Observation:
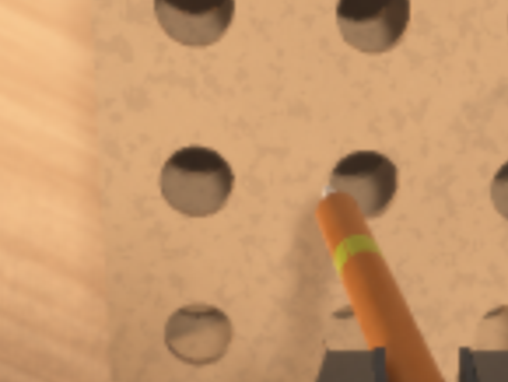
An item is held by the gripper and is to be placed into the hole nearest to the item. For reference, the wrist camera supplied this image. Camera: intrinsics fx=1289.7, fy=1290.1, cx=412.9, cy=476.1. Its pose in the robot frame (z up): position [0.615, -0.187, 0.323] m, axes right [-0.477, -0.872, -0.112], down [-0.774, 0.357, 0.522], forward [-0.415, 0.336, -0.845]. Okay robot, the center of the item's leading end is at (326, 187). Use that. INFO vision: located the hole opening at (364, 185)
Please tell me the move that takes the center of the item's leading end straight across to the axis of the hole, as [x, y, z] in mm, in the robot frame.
[-7.0, -5.2, -2.3]
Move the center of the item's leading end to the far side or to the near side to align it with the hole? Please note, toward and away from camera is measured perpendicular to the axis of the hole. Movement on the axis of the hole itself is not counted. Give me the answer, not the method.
Far side
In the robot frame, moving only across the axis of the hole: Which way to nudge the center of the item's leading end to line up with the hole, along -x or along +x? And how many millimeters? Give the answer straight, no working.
-x, 7.0 mm
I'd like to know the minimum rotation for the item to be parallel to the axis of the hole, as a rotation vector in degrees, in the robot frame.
[-3, 1, 0]
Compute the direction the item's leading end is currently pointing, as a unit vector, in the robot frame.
[0.16, 0.27, -0.95]
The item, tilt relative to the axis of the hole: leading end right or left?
Left
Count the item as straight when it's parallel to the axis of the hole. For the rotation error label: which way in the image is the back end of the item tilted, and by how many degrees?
Right, 3.1°
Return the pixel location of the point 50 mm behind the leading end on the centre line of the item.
(375, 297)
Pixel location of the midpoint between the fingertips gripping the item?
(421, 374)
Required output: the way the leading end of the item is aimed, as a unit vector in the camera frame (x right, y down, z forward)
[-0.21, -0.52, 0.83]
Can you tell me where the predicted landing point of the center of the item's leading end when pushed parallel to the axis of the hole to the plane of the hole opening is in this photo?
(321, 169)
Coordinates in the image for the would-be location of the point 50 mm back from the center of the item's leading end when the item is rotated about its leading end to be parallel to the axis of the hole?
(358, 302)
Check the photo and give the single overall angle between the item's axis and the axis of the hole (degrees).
3.1 degrees
